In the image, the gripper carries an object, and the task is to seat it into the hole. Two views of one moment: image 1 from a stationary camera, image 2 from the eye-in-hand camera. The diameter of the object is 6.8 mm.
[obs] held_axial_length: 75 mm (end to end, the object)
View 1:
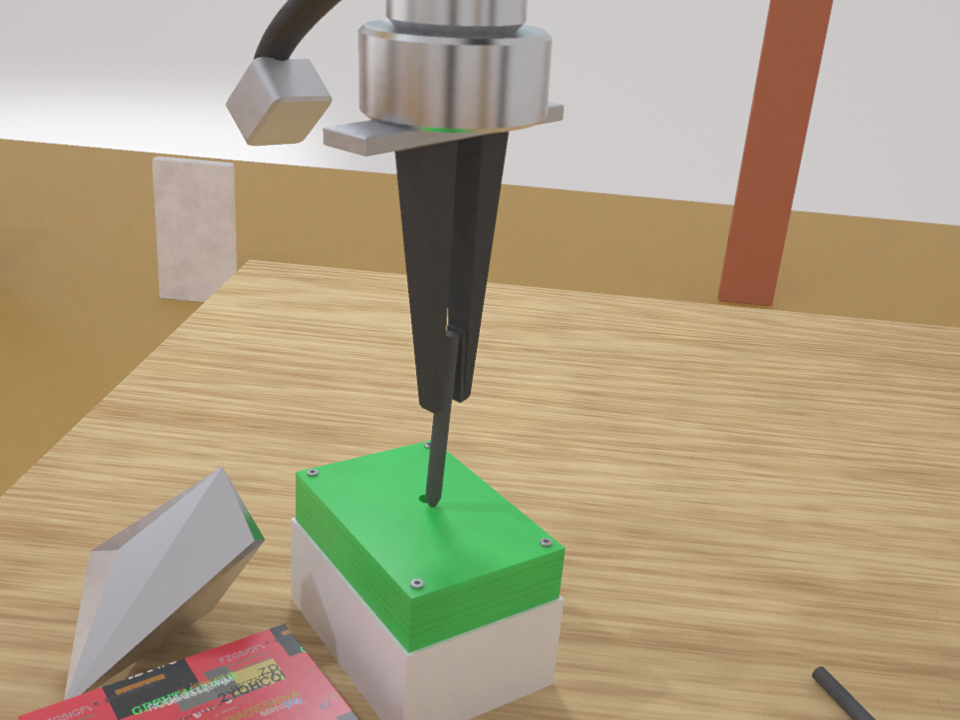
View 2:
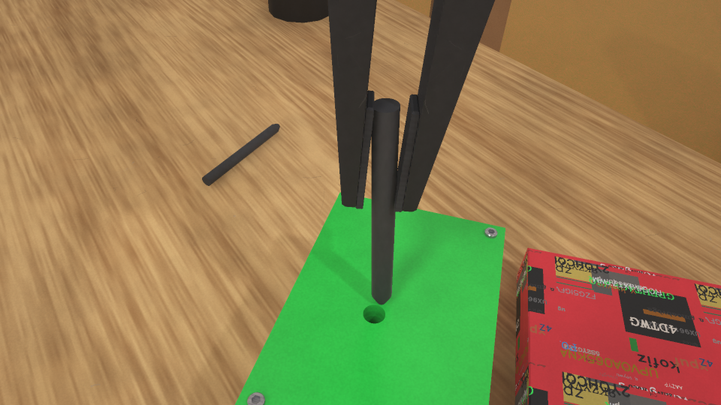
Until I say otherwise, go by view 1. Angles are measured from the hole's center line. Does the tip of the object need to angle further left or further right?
Further right
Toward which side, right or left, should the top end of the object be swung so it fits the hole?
left
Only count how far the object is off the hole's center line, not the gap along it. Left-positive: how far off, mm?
-2 mm
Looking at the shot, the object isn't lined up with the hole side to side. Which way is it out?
Right
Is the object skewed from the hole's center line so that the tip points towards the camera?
Yes
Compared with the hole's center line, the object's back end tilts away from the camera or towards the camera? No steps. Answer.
Away
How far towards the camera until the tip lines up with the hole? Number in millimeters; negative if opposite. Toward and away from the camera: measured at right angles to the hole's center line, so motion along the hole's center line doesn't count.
-5
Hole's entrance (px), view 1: (427, 498)
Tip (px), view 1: (432, 505)
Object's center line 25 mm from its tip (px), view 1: (438, 451)
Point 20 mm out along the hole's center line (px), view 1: (429, 456)
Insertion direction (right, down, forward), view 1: [-0.07, 0.92, 0.39]
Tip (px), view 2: (381, 301)
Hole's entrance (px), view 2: (374, 314)
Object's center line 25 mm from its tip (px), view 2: (382, 250)
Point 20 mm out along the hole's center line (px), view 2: (377, 275)
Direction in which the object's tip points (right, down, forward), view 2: [0.01, 0.74, 0.67]
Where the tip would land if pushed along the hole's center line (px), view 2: (381, 301)
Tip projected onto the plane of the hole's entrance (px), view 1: (432, 505)
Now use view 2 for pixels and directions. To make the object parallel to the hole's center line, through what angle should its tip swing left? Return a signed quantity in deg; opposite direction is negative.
2.9
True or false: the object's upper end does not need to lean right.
false
